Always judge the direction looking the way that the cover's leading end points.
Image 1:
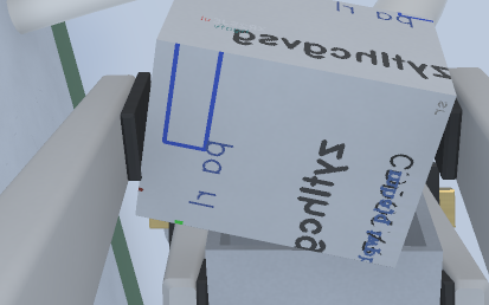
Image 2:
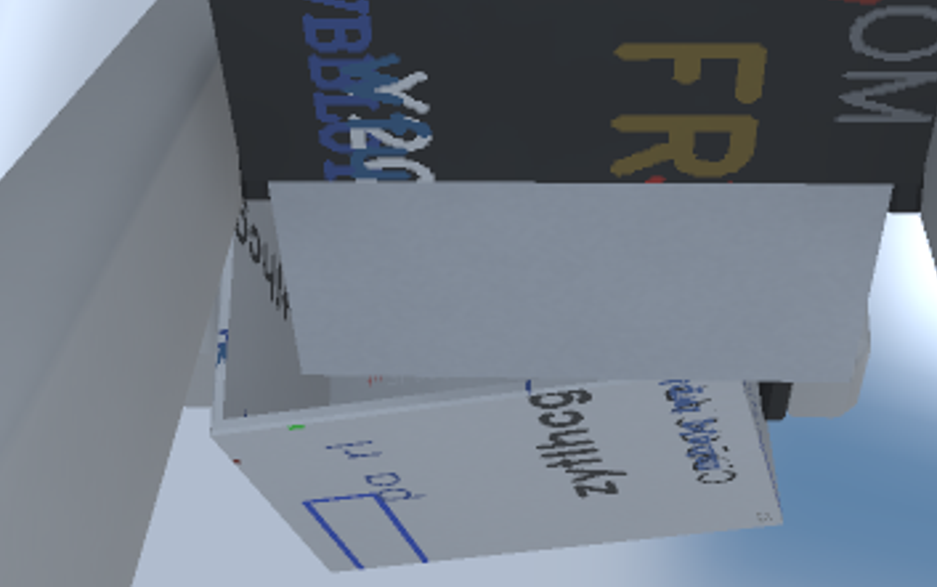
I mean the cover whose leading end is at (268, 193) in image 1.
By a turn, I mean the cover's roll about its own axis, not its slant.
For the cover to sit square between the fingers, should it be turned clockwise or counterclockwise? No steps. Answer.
counterclockwise
